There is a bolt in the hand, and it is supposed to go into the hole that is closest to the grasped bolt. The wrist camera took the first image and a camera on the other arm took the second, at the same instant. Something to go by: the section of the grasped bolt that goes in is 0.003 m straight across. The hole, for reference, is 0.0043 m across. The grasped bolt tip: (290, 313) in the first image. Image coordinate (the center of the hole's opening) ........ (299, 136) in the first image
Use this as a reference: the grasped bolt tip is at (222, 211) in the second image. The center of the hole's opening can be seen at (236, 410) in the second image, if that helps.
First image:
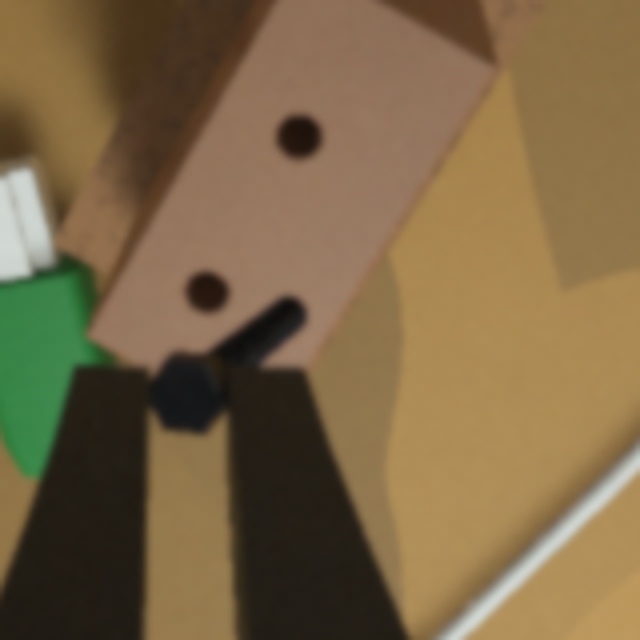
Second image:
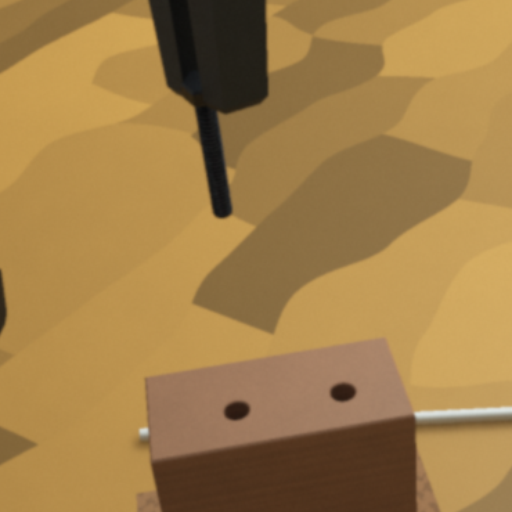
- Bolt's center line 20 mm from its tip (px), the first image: (207, 379)
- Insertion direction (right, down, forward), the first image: [0.12, -0.37, 0.92]
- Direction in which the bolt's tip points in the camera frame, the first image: [0.33, -0.21, 0.92]
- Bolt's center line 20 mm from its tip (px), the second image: (205, 108)
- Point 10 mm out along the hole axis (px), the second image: (229, 364)
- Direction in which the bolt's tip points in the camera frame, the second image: [0.05, 0.65, 0.76]
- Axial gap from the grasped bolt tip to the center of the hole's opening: 36.7 mm
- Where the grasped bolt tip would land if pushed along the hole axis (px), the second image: (248, 397)
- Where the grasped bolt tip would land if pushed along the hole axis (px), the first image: (309, 170)
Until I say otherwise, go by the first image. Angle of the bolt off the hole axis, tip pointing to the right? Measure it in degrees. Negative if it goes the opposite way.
13
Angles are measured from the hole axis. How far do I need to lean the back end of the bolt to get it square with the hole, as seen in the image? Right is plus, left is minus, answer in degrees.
13°
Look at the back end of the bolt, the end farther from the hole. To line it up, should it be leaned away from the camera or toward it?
Away
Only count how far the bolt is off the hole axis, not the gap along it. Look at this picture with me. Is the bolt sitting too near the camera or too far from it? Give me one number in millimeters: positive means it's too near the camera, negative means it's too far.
-3.1 mm
